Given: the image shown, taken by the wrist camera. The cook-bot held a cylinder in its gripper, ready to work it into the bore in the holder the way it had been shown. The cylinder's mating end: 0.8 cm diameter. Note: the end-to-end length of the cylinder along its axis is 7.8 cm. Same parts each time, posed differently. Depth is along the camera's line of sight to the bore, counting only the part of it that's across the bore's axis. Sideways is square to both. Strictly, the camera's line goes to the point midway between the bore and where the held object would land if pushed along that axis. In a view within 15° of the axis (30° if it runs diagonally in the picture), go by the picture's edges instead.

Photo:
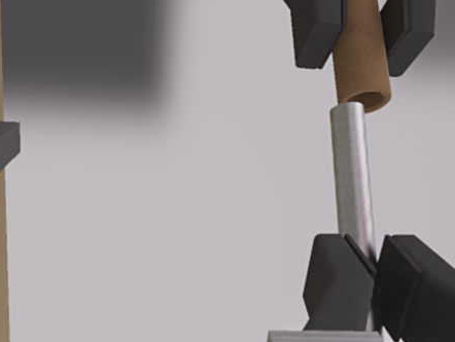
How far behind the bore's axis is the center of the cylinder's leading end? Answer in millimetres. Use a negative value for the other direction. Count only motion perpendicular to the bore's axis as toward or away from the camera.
-5.8

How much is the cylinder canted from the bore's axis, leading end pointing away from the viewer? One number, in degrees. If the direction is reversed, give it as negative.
-4.1
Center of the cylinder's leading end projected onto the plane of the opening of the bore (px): (344, 94)
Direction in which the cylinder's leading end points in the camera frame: [0.02, -0.98, 0.22]
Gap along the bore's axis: 4.3 mm

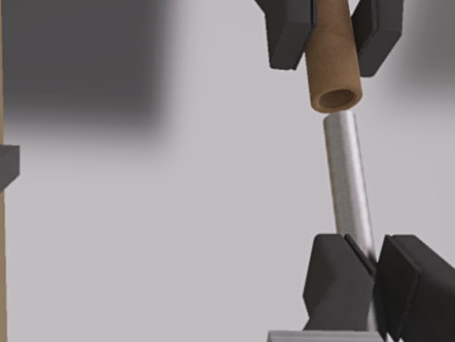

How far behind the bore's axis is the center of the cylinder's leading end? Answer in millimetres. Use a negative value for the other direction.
0.0

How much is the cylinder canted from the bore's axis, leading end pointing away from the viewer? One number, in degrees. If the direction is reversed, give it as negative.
0.0
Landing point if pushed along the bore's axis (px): (336, 100)
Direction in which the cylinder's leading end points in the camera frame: [0.02, -0.94, 0.34]
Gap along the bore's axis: 5.6 mm

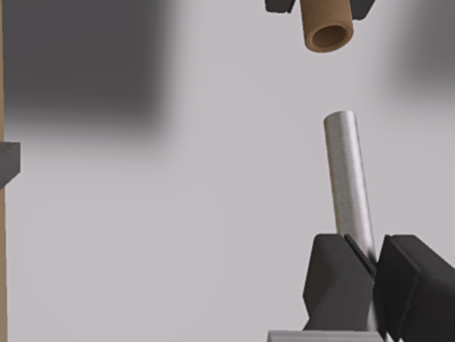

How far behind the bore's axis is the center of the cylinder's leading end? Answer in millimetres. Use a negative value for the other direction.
-0.5

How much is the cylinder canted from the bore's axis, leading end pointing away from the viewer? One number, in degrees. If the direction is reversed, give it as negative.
0.0
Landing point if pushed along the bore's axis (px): (328, 37)
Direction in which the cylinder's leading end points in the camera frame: [0.02, -0.94, 0.33]
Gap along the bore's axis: 26.0 mm

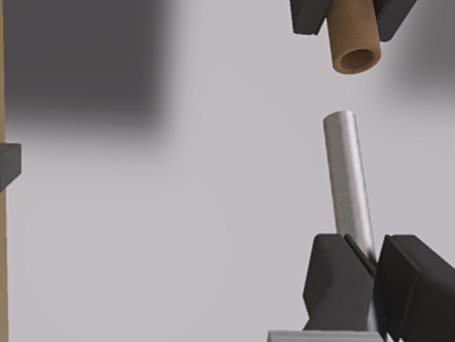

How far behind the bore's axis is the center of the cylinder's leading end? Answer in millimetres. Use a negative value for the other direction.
-8.9

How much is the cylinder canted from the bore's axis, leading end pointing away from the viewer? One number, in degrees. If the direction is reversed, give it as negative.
0.0
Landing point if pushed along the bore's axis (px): (329, 47)
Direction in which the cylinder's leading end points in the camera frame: [0.02, -0.94, 0.34]
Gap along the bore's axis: 22.6 mm

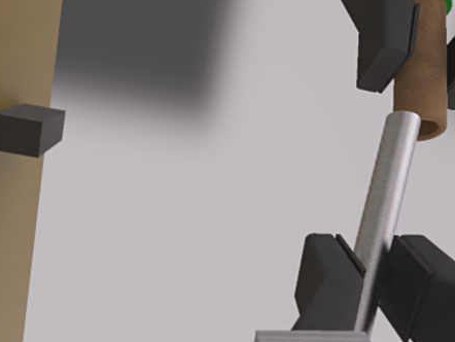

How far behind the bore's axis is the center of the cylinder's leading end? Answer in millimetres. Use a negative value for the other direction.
-11.2
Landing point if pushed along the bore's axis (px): (403, 108)
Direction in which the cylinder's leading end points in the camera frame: [0.33, -0.92, 0.23]
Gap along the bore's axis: 3.2 mm

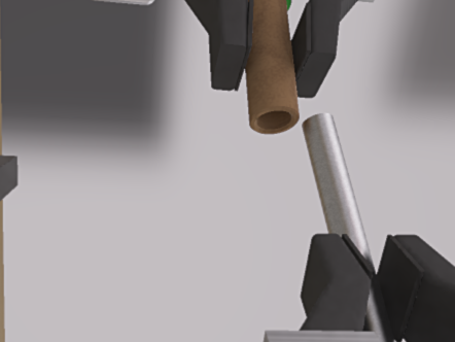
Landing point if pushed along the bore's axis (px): (317, 120)
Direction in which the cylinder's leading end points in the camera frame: [-0.10, -0.93, 0.36]
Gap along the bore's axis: 0.6 mm

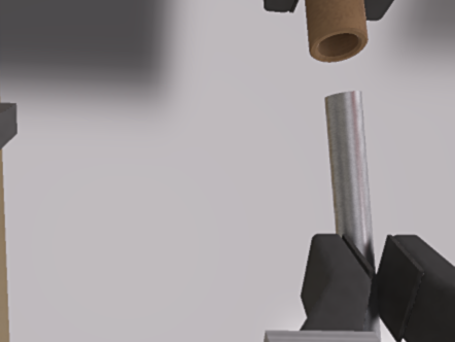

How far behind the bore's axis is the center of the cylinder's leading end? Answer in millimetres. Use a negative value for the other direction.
1.4

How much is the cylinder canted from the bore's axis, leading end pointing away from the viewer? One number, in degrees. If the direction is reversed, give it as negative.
-20.4
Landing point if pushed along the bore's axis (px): (338, 50)
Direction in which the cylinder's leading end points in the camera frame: [-0.11, -0.99, -0.07]
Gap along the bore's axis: 11.6 mm

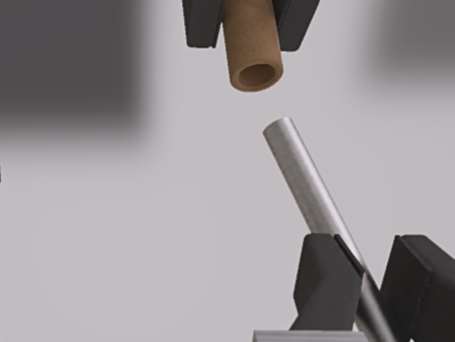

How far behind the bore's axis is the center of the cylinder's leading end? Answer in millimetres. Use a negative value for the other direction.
13.0
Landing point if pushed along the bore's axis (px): (273, 103)
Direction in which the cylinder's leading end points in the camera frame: [-0.32, -0.89, 0.33]
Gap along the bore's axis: 7.1 mm
